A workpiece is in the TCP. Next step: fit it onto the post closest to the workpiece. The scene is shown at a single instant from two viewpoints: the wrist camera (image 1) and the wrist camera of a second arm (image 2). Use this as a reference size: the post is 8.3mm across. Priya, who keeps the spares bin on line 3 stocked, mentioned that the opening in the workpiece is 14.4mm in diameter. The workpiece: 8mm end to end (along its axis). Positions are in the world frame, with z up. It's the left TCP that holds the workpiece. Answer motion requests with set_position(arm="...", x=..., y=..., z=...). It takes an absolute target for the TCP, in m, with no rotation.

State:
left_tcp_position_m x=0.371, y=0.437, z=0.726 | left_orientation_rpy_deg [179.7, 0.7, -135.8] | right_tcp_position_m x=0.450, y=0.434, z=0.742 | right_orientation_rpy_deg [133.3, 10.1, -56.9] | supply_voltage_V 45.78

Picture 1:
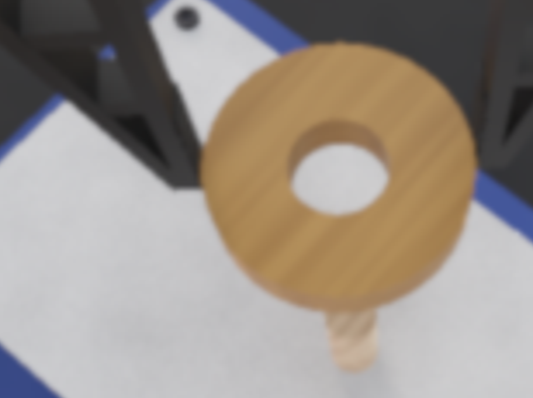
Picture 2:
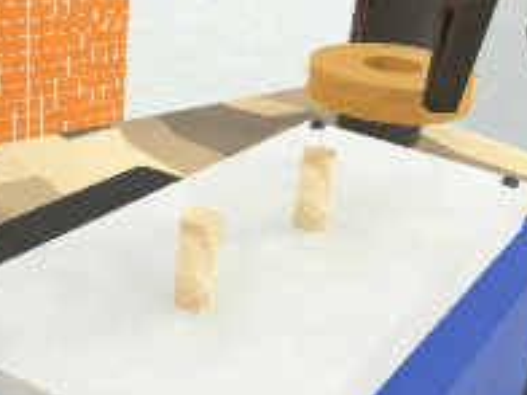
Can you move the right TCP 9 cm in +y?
set_position(arm="right", x=0.450, y=0.524, z=0.742)
